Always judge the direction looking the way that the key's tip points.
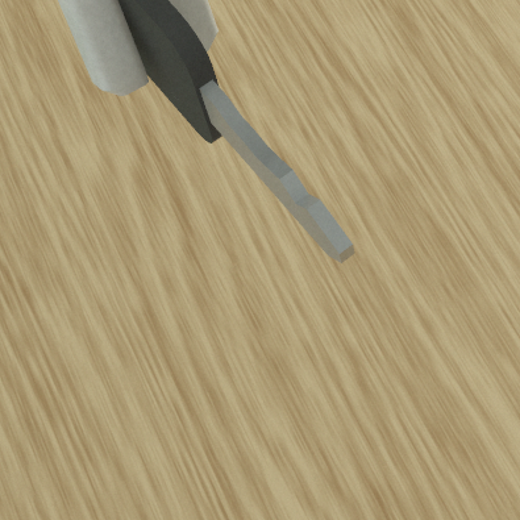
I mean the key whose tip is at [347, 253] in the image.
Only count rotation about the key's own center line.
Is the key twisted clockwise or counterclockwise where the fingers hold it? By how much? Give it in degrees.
clockwise, 6°
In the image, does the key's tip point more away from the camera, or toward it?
toward
